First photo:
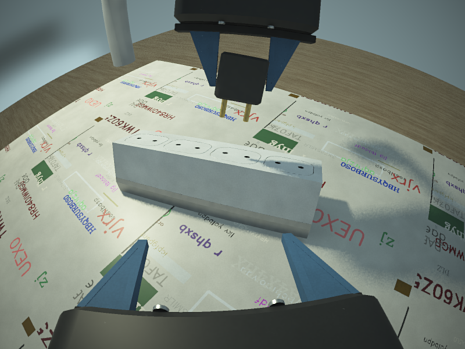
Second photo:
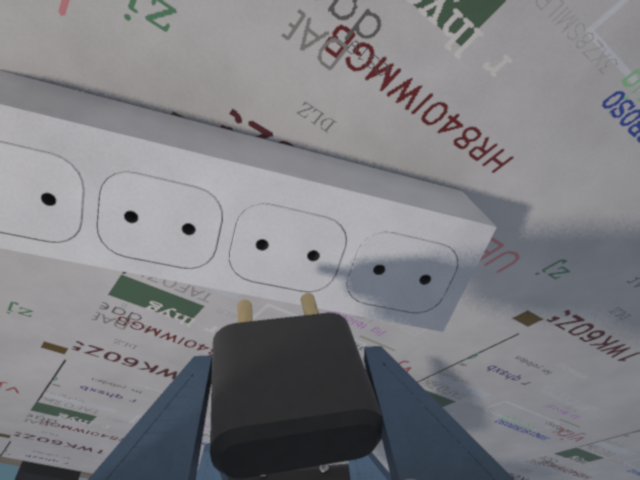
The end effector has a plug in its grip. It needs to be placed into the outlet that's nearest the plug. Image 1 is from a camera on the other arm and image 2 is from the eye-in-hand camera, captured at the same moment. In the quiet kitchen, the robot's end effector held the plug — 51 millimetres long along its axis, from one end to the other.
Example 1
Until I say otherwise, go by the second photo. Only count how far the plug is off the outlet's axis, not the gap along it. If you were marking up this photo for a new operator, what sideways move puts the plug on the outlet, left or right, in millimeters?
Right, 4.3 mm
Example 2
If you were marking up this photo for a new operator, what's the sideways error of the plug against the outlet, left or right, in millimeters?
Left, 4.3 mm
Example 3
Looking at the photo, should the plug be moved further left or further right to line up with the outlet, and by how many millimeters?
Further right, 4.3 mm
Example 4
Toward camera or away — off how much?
0.9 mm away from the camera.
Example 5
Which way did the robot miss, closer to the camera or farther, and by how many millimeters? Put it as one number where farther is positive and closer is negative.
+0.9 mm
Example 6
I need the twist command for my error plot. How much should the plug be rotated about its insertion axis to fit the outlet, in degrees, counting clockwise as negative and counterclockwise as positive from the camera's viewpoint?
-16.1°
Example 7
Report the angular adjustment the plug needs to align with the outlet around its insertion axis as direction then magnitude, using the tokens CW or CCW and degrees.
CW 16.1
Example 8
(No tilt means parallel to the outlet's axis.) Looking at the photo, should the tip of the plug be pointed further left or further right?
It should be pointed further right.
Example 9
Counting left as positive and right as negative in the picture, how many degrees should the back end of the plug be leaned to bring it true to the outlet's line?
5.8°
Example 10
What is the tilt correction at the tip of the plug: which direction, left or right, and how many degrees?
Right, 5.8°
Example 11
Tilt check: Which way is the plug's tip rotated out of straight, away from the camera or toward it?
The tip is rotated 2.0° toward the camera.
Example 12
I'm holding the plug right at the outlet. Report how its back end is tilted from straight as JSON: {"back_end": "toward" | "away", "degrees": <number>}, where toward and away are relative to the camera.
{"back_end": "away", "degrees": 2.0}
